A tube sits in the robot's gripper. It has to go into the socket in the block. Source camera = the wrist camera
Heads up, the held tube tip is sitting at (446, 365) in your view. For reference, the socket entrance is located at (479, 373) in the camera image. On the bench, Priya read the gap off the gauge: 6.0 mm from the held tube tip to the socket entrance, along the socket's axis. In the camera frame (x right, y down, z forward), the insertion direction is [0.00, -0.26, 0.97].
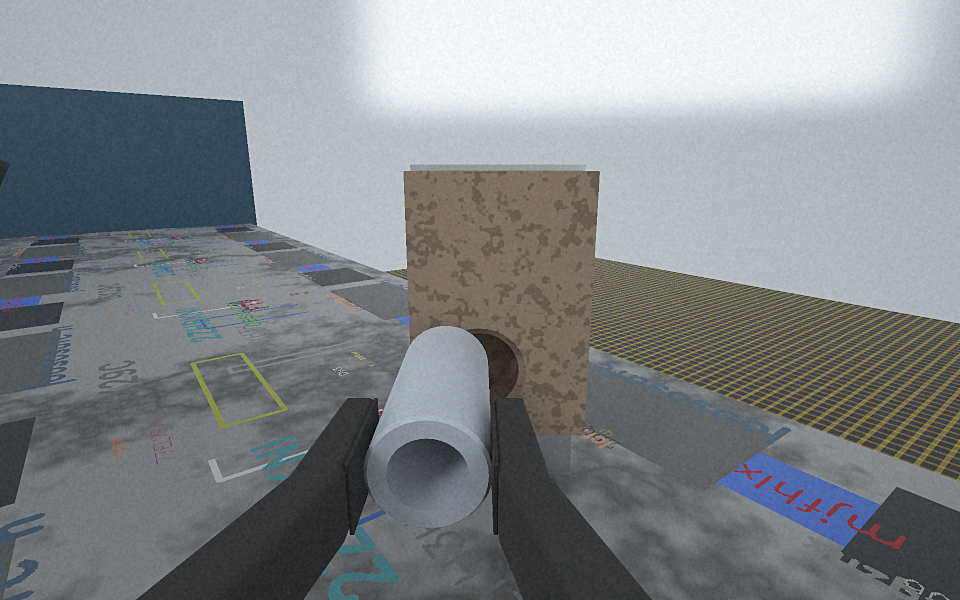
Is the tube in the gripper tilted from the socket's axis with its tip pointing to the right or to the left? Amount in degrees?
0°

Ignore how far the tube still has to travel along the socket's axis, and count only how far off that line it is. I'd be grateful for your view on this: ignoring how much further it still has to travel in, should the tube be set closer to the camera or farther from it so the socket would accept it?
farther

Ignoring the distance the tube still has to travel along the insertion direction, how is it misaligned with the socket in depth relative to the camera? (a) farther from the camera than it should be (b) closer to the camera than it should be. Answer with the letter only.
b

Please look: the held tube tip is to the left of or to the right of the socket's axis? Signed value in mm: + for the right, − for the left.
-9

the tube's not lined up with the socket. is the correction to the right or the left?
to the right
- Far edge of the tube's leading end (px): (443, 403)
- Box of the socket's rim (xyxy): [439, 335, 518, 409]
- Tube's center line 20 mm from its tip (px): (440, 399)
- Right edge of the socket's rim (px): (518, 376)
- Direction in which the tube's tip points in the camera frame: [0.00, -0.26, 0.97]
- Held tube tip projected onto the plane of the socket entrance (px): (447, 357)
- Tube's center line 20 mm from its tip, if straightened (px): (440, 399)
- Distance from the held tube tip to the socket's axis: 10 mm
